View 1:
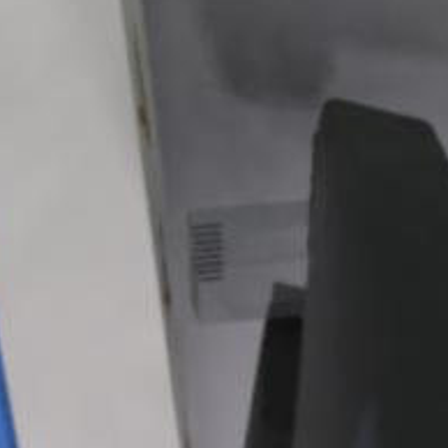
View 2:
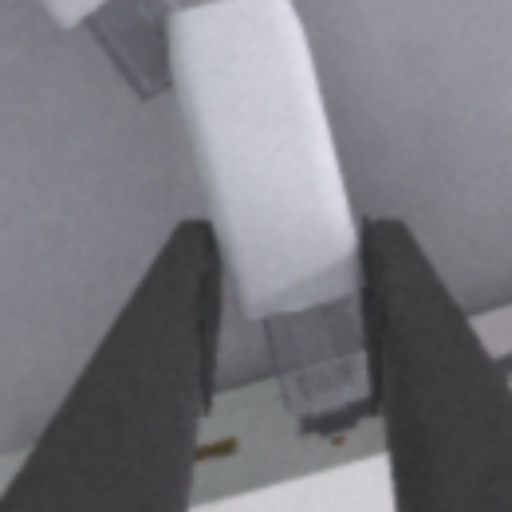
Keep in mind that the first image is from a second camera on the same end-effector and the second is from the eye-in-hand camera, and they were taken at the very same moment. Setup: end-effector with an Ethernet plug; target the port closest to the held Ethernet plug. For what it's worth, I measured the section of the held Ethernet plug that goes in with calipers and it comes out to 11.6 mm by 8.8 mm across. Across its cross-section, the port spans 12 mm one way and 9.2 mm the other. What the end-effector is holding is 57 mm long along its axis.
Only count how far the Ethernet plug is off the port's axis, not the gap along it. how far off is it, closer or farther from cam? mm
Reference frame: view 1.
closer, 1.5 mm
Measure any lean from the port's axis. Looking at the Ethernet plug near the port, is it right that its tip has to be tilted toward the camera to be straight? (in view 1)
No
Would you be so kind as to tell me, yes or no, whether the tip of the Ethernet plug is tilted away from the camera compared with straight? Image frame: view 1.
No
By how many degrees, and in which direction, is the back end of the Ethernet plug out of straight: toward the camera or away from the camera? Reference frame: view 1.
8°, away from the camera
